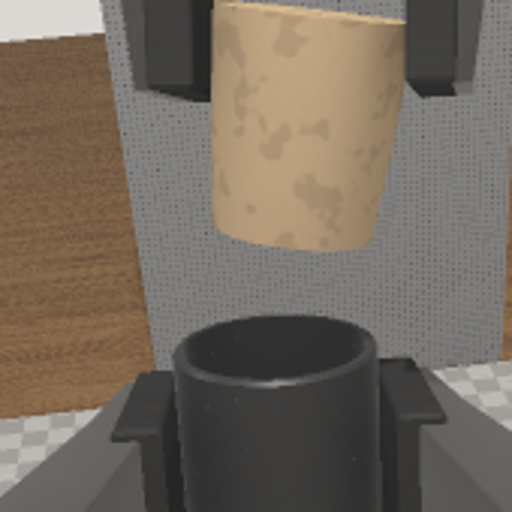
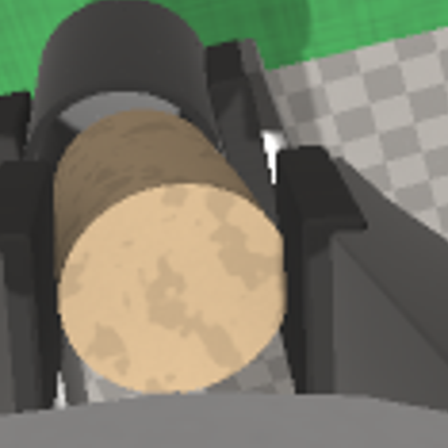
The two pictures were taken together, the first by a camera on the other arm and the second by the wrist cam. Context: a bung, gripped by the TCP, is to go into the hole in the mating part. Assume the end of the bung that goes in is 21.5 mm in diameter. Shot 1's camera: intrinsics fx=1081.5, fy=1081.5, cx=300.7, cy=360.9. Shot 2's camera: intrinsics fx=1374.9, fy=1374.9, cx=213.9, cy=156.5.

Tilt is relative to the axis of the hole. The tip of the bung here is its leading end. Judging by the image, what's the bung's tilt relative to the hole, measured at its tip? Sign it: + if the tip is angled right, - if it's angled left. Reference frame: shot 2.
-8.2°
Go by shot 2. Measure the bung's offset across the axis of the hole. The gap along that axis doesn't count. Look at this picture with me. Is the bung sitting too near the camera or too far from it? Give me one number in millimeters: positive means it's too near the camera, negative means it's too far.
+5 mm
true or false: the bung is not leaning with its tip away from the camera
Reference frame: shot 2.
false
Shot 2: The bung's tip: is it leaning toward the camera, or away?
away
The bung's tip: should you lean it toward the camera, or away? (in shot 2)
toward
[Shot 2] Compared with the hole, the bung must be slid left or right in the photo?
Left
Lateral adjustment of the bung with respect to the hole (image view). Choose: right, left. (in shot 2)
Left
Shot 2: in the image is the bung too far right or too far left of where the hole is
too far right
